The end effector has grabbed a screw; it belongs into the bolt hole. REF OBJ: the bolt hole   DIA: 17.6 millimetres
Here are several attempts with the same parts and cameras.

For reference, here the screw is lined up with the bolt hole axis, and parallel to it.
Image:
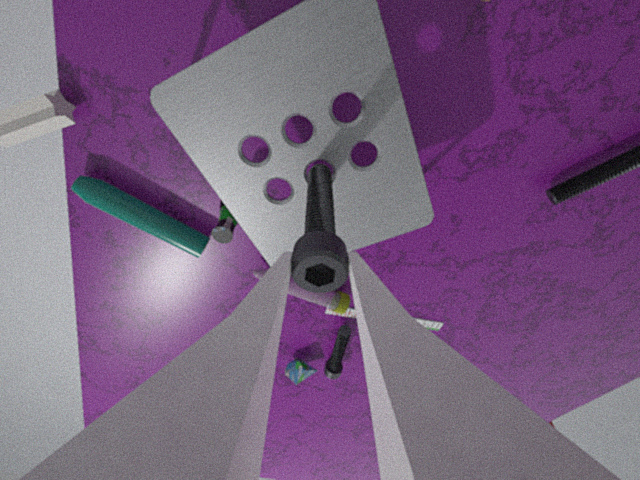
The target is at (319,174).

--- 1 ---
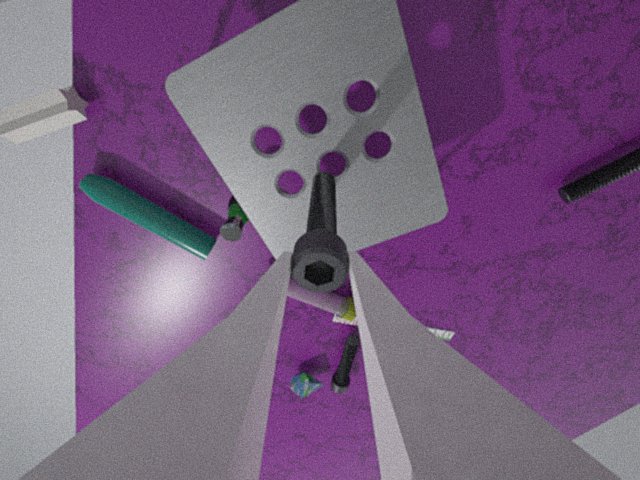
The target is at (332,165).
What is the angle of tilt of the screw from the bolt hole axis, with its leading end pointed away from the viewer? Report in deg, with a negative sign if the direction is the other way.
0

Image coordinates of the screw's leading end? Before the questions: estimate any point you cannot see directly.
(324,182)

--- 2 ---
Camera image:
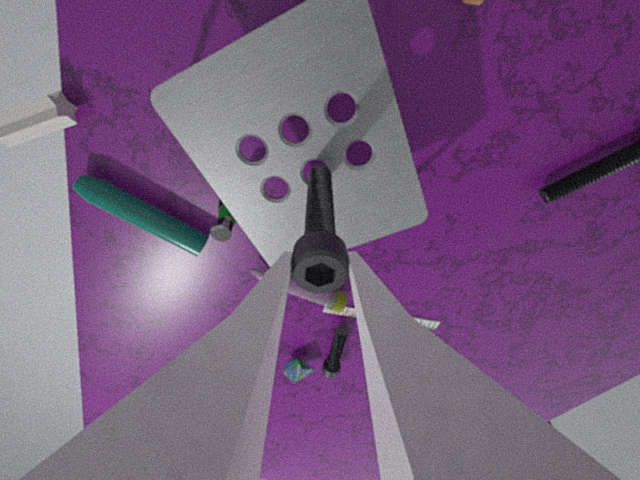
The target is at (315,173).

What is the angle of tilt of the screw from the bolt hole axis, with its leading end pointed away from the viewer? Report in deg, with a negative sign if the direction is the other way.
0

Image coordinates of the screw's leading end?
(319,175)
